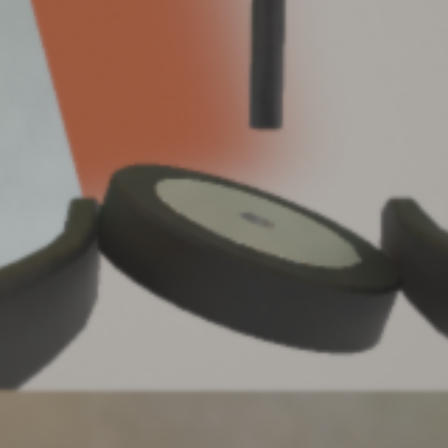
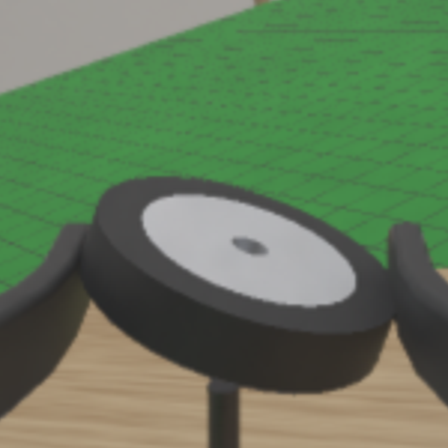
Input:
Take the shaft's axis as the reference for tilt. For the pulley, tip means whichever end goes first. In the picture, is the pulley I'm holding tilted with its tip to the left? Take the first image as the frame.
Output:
No
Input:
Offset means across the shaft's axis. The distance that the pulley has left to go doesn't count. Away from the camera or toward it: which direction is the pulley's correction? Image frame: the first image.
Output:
Away from the camera.
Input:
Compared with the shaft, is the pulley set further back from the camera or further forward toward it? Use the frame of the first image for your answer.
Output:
Further forward
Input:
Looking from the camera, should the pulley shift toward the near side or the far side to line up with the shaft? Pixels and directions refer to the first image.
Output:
Far side
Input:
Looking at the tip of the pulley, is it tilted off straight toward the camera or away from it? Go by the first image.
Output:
Away
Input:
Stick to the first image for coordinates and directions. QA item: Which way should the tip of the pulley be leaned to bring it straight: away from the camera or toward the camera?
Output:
The tip should be leaned 3° toward the camera.
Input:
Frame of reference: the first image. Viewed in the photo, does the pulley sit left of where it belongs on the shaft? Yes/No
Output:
Yes
